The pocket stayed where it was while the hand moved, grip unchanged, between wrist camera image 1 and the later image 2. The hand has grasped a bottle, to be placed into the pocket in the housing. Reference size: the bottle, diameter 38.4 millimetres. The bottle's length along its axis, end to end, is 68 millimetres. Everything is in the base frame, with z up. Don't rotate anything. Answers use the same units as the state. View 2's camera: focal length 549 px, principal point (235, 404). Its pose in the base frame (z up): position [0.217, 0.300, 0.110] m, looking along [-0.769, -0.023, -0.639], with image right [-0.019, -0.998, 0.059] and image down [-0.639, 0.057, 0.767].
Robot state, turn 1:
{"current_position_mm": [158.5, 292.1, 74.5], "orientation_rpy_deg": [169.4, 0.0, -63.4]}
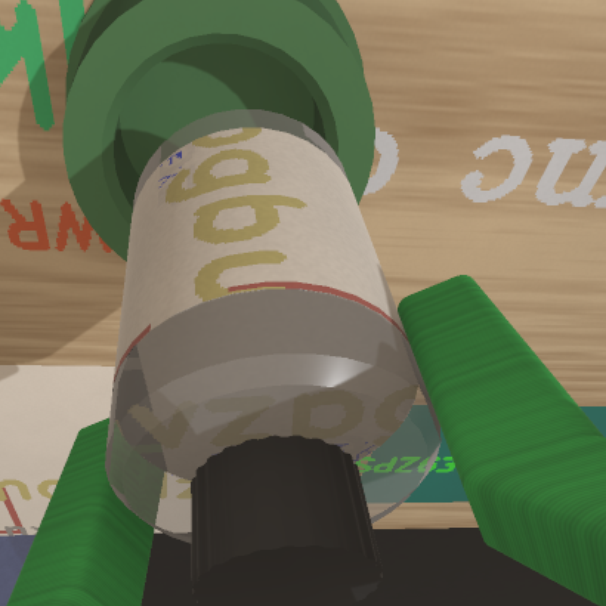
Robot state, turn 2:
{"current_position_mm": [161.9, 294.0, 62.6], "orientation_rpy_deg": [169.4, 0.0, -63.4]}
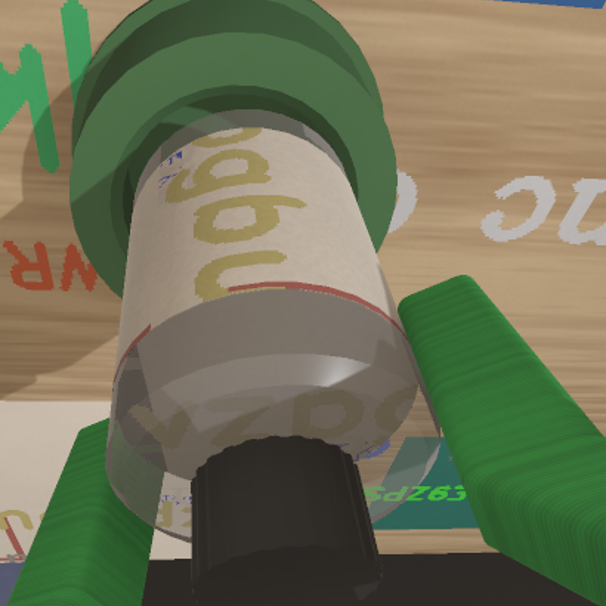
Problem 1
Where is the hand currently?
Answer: [161.9, 294.0, 62.6]
